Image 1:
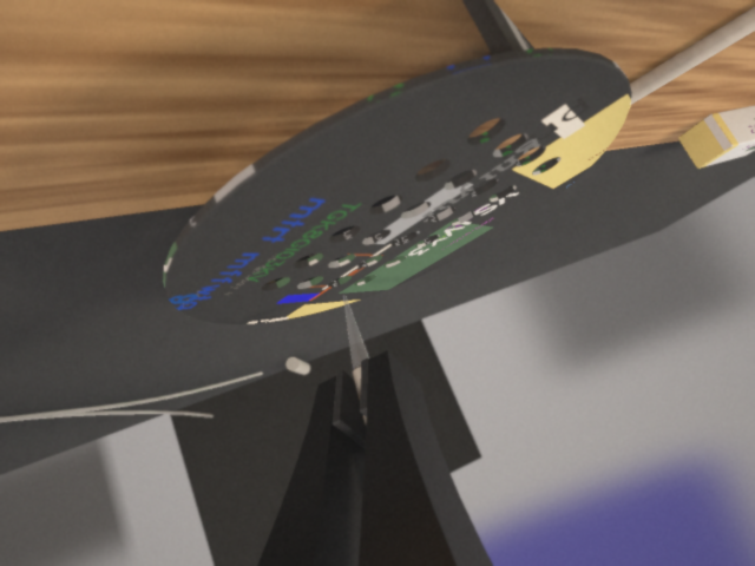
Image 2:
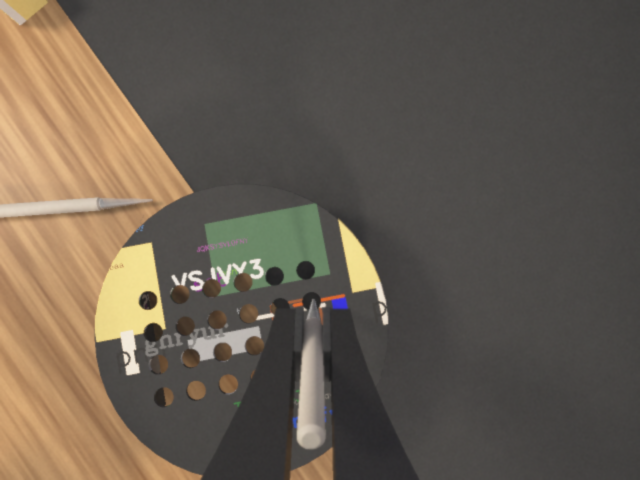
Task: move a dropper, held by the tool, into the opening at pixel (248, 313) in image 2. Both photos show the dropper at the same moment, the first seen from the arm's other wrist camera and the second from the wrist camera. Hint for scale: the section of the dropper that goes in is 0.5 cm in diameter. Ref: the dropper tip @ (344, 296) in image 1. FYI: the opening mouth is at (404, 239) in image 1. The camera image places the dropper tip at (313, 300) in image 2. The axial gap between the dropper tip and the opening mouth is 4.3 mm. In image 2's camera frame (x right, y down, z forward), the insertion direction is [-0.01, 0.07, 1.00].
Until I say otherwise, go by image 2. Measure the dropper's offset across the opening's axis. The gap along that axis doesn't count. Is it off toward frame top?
Yes
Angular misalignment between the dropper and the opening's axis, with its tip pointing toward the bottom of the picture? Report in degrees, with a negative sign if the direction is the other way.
-16.5
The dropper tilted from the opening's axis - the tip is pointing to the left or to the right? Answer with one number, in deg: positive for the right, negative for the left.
0.3
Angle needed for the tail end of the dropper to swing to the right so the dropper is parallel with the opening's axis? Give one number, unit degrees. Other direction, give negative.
0.3
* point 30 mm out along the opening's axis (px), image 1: (451, 344)
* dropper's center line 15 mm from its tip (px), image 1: (356, 342)
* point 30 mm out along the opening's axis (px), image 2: (233, 324)
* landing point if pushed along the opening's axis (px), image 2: (313, 299)
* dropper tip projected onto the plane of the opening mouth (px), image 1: (339, 282)
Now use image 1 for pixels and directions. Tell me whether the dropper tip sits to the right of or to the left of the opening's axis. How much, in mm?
left, 21 mm
